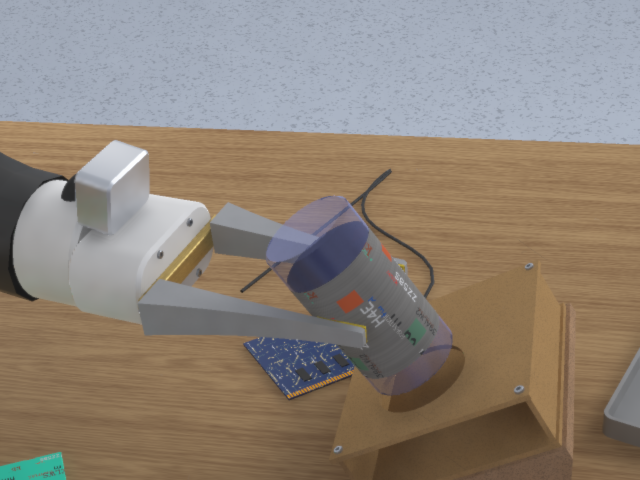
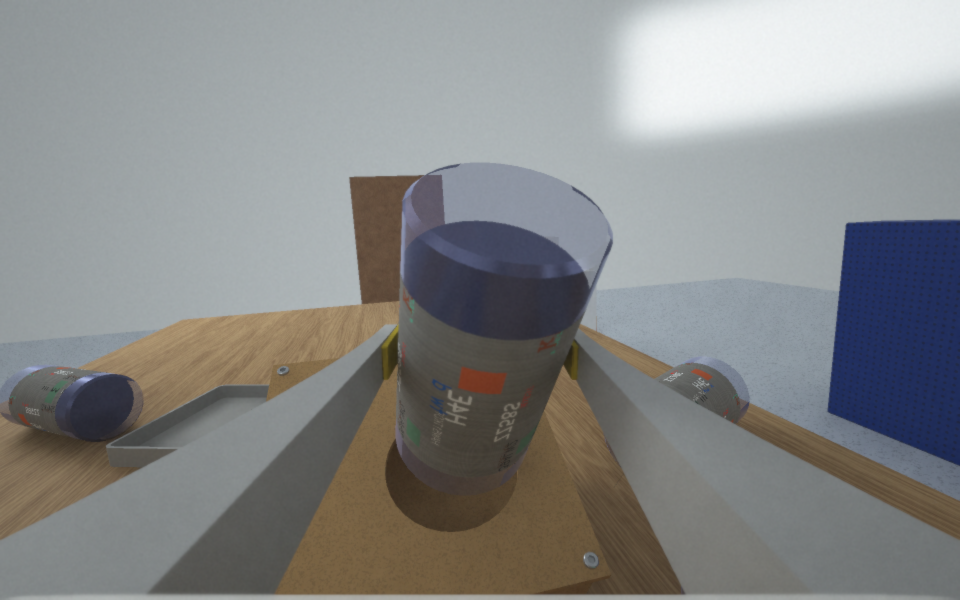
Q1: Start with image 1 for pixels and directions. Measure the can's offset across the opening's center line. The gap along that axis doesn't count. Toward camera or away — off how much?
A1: 5.7 mm toward the camera.
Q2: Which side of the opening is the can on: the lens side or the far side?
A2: the lens side
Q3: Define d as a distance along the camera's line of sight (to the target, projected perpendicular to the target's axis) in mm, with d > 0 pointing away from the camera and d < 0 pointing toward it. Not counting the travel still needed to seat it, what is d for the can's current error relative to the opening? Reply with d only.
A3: -5.7
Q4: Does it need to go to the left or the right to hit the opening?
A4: left
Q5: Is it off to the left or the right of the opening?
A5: right
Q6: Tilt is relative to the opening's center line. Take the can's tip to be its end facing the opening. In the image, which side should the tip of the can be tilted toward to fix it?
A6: Left
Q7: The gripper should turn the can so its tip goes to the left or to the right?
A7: So the tip goes to the left.
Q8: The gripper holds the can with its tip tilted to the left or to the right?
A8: The tip is tilted to the right.
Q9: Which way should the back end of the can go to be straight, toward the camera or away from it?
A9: Away from the camera, by 1.8°.
